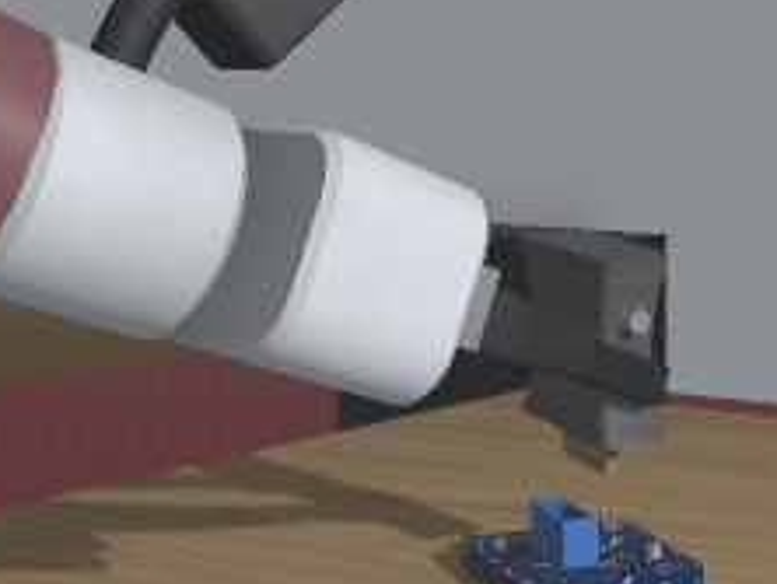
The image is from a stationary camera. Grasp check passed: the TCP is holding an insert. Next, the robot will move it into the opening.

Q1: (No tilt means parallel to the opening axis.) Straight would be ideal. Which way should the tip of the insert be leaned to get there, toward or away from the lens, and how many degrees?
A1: Toward the lens, 6°

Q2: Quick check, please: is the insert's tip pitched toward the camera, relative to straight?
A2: No

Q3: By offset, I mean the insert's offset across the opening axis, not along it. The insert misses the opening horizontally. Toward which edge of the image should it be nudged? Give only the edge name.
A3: left

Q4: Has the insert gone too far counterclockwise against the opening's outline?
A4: Yes

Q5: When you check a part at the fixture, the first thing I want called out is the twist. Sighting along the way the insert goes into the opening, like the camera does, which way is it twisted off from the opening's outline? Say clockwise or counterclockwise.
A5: counterclockwise
